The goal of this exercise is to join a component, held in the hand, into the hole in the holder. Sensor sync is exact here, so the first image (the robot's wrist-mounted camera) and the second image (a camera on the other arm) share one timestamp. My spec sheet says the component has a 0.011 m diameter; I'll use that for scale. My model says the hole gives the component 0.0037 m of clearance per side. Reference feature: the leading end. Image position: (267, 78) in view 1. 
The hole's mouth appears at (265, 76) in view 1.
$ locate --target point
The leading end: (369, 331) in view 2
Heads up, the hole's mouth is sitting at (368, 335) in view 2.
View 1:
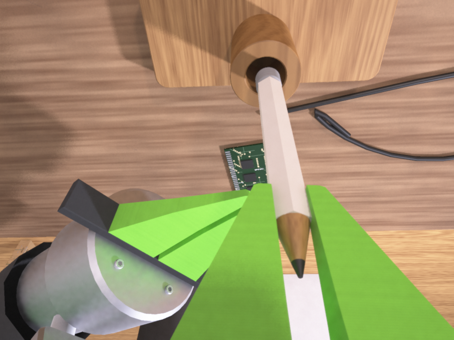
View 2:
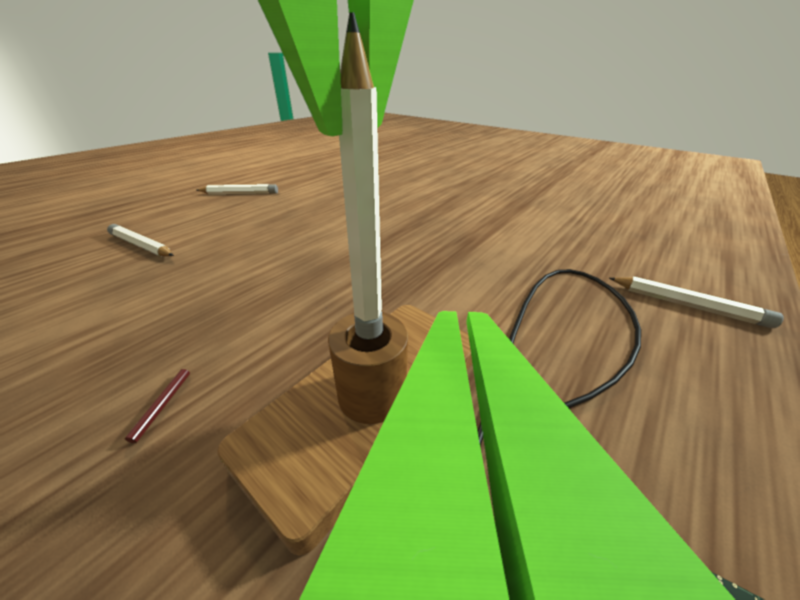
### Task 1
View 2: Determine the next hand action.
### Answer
It's lined up and straight, so slide it straight in.
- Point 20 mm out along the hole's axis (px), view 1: (268, 98)
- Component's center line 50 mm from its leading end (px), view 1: (278, 144)
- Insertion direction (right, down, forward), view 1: [0.03, -0.66, 0.75]
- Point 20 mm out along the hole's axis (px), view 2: (365, 295)
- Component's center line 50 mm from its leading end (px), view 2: (362, 214)
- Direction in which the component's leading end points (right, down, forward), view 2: [-0.01, 0.81, 0.59]
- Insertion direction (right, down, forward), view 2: [-0.01, 0.80, 0.60]
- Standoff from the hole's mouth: 1 mm
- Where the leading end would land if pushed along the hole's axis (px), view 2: (369, 333)
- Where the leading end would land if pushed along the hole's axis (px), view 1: (267, 76)
